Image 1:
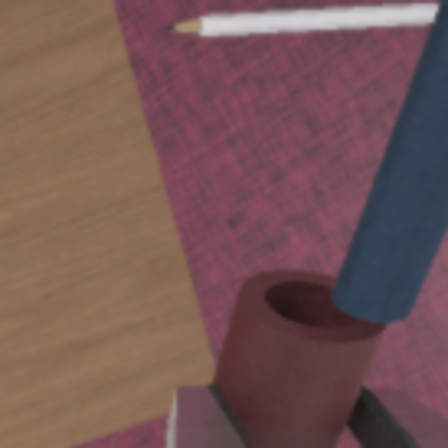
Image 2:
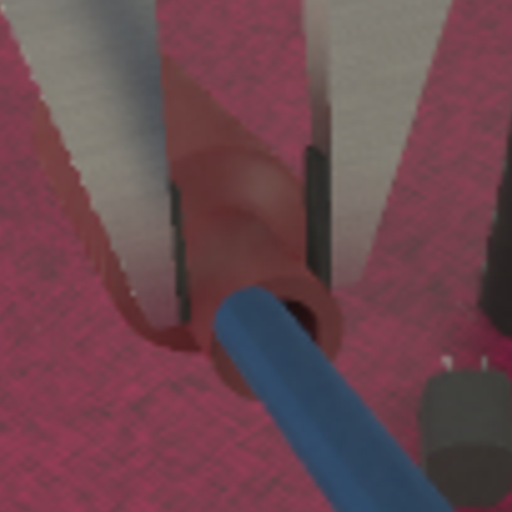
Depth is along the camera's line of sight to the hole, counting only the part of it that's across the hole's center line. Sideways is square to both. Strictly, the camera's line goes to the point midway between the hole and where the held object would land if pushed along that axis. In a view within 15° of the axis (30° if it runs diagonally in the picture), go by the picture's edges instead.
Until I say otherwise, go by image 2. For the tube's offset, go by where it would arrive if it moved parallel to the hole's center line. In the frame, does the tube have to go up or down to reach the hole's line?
It has to go down in the frame.
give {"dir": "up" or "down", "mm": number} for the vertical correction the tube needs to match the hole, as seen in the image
{"dir": "down", "mm": 3.5}
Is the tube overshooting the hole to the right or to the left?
left
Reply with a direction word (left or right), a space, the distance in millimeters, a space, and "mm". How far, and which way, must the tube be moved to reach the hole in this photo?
right 4.9 mm
